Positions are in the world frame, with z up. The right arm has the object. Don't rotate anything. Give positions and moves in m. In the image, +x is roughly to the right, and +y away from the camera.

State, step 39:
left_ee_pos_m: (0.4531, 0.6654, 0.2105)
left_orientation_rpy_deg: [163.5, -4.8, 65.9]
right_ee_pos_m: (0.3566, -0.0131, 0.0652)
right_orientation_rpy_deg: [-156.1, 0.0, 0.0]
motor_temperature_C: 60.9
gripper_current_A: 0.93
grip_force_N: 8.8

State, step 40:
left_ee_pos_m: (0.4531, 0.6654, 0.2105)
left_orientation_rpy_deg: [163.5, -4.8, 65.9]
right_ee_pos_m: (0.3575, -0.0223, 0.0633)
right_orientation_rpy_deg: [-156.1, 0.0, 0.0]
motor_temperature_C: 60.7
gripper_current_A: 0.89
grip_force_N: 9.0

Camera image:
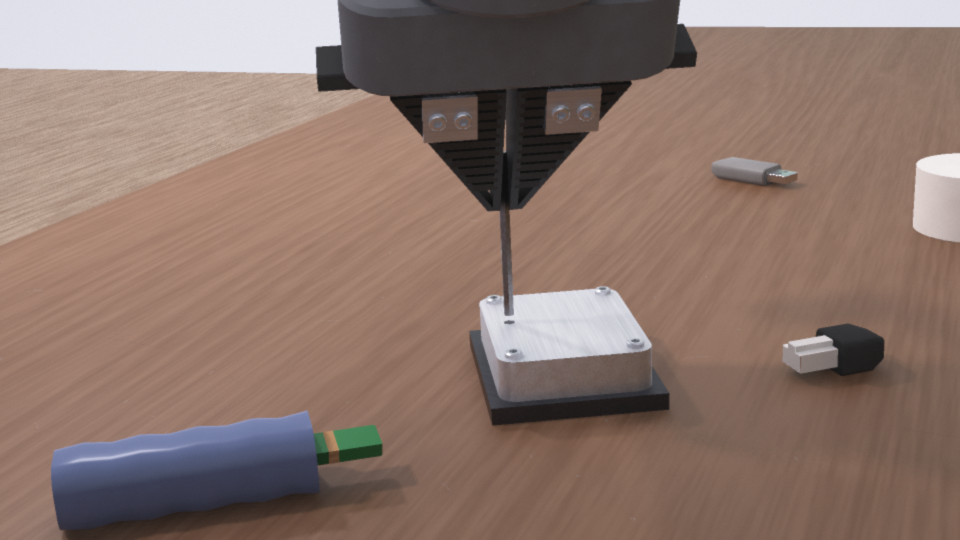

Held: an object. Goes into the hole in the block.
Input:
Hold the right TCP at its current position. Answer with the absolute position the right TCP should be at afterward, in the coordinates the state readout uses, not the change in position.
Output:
(0.3575, -0.0223, 0.0633)

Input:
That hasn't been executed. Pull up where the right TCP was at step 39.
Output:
(0.3566, -0.0131, 0.0652)

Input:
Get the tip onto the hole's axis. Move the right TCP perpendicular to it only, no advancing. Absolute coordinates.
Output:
(0.3575, -0.0223, 0.0633)
